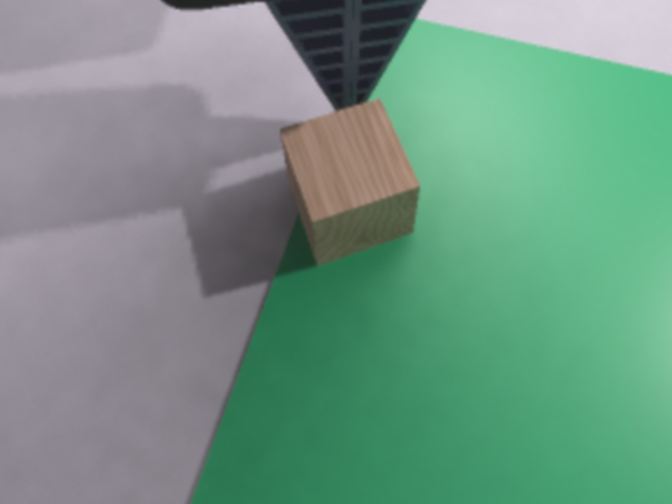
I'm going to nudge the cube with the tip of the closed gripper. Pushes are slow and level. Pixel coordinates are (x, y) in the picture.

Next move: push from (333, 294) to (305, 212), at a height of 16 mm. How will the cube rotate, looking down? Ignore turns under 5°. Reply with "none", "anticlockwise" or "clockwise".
clockwise

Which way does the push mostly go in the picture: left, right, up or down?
up
